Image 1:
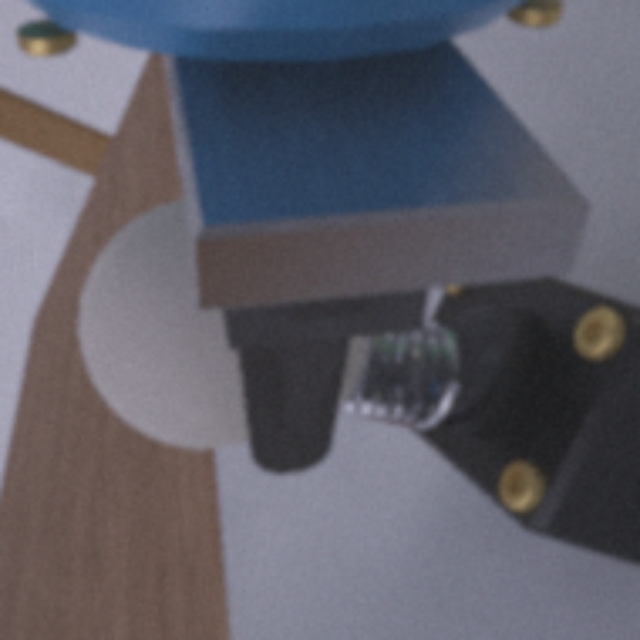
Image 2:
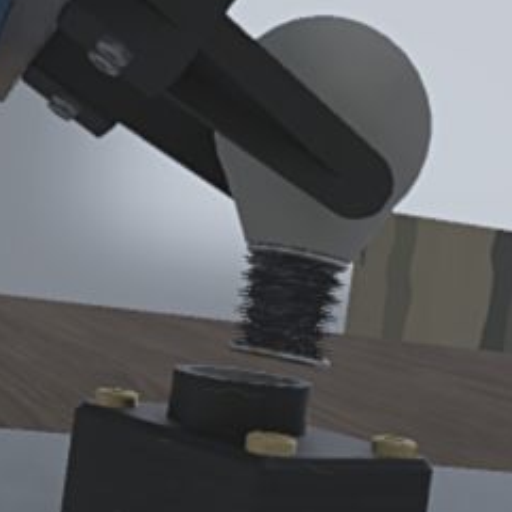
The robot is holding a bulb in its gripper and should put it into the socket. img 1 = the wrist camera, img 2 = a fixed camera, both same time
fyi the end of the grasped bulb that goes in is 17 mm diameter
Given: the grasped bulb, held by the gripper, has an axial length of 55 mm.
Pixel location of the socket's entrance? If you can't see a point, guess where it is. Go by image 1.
(464, 358)
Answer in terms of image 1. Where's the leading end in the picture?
(430, 377)
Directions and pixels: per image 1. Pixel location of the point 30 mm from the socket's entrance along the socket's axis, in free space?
(297, 292)
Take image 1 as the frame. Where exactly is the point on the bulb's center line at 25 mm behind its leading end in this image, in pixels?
(288, 343)
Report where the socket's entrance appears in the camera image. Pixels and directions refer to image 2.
(243, 375)
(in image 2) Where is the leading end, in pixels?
(277, 359)
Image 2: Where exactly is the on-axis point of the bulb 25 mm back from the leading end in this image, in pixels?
(308, 203)
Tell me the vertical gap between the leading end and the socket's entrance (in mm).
3
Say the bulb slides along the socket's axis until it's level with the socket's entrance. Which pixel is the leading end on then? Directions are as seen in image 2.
(274, 378)
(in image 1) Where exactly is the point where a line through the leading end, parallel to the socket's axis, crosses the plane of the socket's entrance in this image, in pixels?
(445, 383)
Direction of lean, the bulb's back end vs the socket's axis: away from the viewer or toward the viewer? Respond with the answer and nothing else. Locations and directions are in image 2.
away
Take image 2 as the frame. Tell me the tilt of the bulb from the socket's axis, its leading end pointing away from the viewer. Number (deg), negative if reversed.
-5
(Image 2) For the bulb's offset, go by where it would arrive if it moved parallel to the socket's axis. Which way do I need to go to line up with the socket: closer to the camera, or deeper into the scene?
Closer to the camera.
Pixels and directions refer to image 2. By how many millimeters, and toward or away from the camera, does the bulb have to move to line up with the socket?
2 mm toward the camera.
